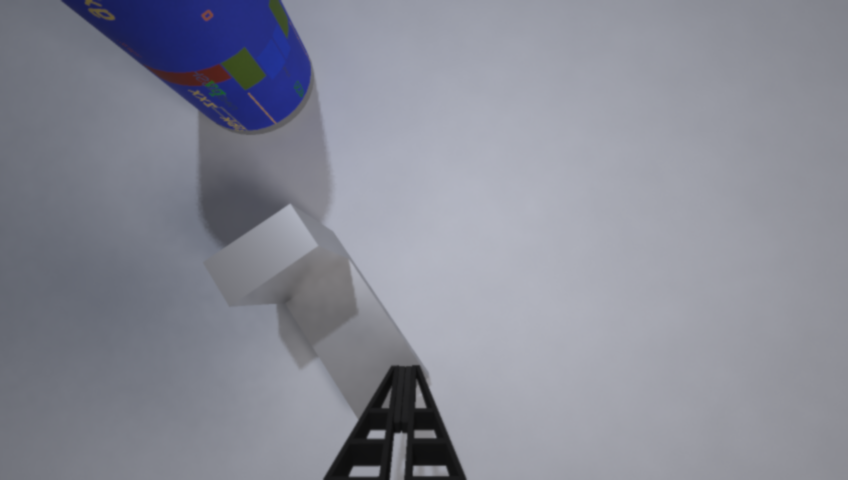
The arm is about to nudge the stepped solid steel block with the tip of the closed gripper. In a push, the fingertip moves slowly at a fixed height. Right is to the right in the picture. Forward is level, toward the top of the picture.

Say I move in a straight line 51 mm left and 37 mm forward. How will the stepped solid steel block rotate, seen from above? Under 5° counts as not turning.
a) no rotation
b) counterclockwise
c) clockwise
a
